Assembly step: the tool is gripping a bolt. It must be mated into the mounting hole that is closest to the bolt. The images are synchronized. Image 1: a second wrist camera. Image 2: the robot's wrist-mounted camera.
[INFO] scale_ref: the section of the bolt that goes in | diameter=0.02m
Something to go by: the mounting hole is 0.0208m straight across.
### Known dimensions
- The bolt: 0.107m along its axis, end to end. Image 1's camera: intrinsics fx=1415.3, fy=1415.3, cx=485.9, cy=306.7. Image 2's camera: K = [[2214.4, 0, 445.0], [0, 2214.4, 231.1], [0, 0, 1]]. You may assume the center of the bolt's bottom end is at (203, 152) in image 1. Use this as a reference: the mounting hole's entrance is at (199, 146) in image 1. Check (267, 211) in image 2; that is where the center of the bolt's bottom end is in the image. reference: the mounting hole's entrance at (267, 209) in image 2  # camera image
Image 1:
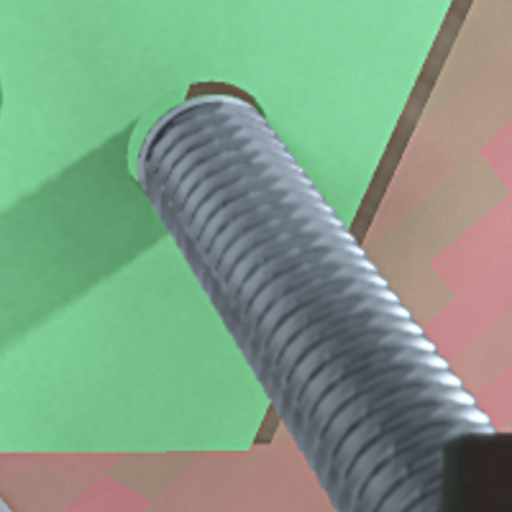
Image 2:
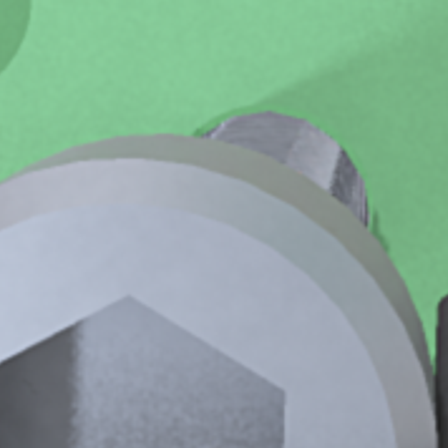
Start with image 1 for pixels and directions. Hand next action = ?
It's lined up and straight, so push it straight in.
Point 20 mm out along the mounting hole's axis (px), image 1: (251, 224)
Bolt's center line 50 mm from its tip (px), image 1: (351, 373)
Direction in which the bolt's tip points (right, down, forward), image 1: [-0.48, -0.59, 0.65]
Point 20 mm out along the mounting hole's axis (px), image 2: (253, 236)
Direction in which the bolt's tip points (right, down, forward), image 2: [-0.01, -0.13, 0.99]
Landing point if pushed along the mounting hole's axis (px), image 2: (268, 209)
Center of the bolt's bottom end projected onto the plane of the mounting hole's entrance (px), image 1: (199, 146)

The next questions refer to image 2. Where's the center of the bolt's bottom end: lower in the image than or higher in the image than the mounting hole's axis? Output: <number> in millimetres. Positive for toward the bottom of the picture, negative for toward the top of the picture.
0.0

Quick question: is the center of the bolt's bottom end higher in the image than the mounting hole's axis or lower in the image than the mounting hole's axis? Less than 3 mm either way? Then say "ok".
ok
